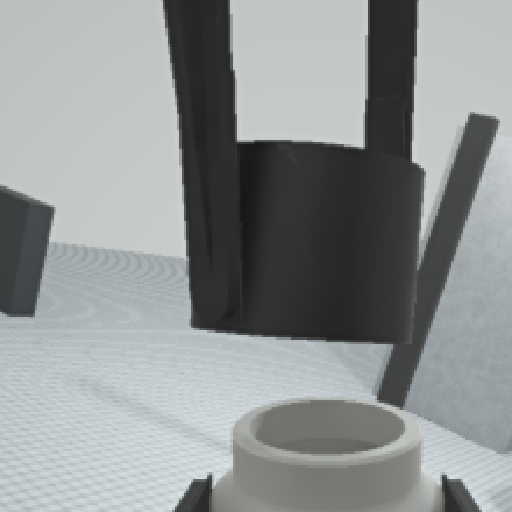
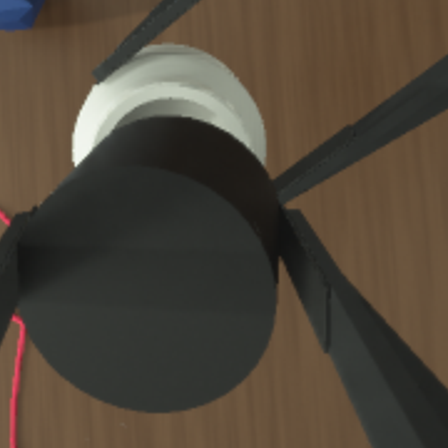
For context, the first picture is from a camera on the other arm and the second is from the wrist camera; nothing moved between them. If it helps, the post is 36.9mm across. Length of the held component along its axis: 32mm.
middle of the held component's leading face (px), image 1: (301, 334)
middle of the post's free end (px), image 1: (327, 424)
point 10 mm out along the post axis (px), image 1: (327, 375)
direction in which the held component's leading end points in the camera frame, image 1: [-0.07, 0.99, 0.08]
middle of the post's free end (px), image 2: (170, 165)
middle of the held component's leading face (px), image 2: (173, 218)
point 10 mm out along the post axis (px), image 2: (171, 177)
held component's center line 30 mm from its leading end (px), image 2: (142, 289)
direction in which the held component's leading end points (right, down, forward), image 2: [0.19, -0.22, 0.96]
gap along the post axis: 17.0 mm
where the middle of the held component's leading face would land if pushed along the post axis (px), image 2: (171, 193)
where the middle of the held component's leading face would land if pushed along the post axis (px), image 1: (302, 417)
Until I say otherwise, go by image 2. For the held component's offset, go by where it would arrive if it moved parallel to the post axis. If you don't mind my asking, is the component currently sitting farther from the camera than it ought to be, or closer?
farther
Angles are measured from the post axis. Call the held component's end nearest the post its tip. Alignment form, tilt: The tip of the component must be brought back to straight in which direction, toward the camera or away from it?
The tip must be brought back 3° away from the camera.
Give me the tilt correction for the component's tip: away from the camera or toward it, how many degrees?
Away from the camera, 3°
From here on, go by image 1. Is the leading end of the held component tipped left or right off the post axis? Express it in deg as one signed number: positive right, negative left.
-4
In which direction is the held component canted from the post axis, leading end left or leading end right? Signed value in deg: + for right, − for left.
-4
